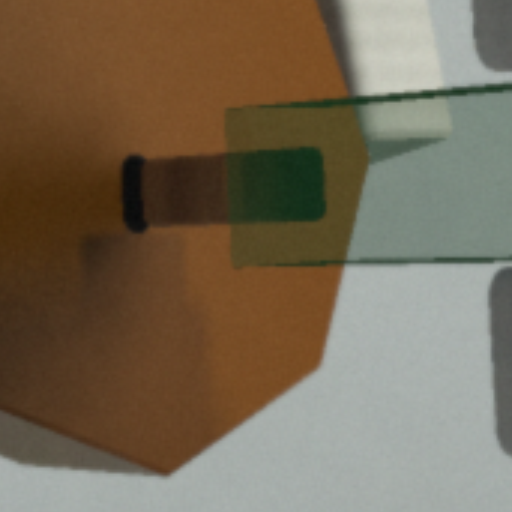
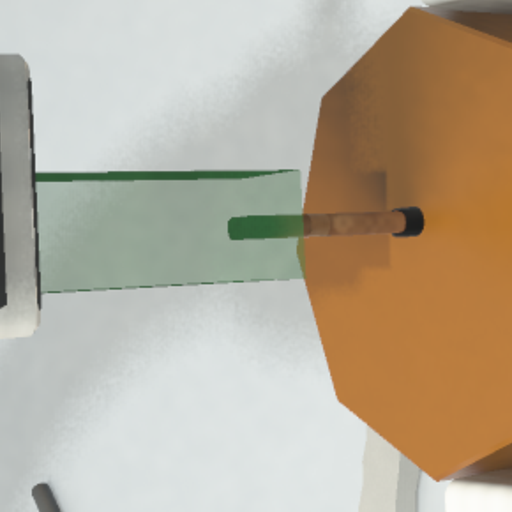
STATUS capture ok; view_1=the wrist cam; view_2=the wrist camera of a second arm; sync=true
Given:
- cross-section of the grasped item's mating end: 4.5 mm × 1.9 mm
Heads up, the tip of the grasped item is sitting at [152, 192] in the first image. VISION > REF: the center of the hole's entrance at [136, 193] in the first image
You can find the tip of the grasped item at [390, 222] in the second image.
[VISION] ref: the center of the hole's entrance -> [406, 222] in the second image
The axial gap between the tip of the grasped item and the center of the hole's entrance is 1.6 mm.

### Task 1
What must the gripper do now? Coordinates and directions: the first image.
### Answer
It's lined up and straight, so push it straight in.
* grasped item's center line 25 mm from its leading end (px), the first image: [433, 177]
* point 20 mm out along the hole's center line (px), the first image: [352, 181]
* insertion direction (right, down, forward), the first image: [-0.65, 0.08, 0.75]
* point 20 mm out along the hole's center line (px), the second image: [205, 229]
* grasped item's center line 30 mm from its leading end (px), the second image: [71, 233]
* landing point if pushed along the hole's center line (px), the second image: [406, 222]
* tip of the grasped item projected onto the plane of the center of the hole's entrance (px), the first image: [136, 193]
